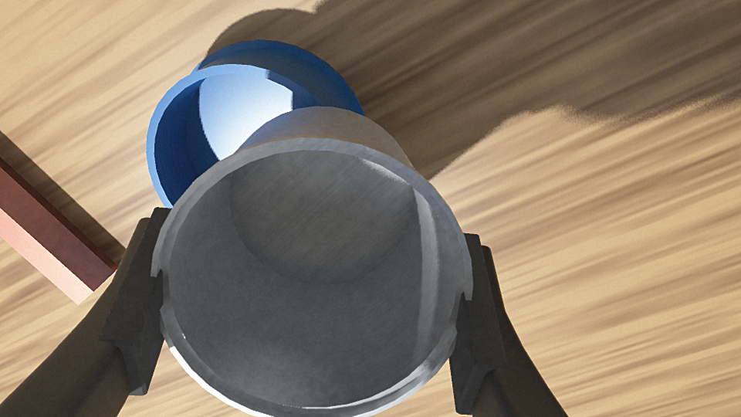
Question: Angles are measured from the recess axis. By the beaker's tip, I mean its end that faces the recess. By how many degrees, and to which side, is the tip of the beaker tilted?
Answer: 11° to the left

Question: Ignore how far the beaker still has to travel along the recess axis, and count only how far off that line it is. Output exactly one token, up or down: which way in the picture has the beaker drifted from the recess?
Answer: down

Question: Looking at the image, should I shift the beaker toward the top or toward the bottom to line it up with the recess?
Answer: Shift it toward the top of the image.

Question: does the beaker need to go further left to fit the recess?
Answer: yes

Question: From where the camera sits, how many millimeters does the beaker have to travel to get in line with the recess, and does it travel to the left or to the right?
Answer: 21.9 mm, to the left

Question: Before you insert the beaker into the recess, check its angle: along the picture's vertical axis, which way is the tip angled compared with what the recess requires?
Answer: Down

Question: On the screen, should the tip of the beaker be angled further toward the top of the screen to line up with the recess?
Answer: Yes

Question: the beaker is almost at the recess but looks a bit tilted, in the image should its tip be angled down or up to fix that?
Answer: its tip should be angled up.
